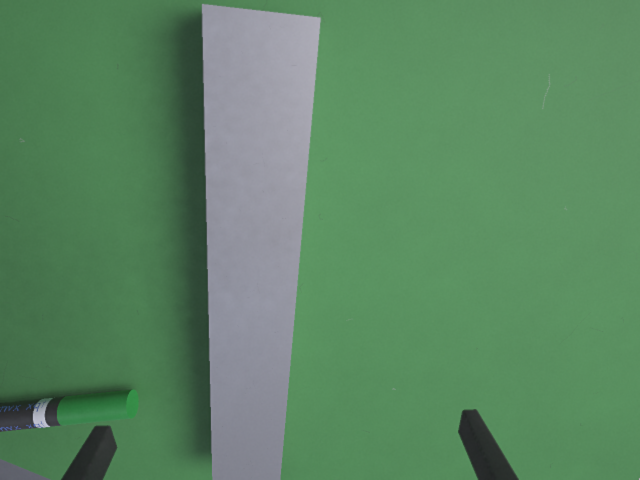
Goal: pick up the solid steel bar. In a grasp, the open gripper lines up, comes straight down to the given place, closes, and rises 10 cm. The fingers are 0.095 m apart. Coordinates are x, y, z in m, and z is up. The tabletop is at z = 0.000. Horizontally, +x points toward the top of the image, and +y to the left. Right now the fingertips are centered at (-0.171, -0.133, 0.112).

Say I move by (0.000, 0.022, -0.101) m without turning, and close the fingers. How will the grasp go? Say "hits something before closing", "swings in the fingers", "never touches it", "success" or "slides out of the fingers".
swings in the fingers

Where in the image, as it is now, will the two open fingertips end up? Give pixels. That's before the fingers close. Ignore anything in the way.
(152, 259) and (345, 254)

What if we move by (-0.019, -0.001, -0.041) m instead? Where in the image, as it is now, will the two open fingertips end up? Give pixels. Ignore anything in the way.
(172, 379) and (418, 369)
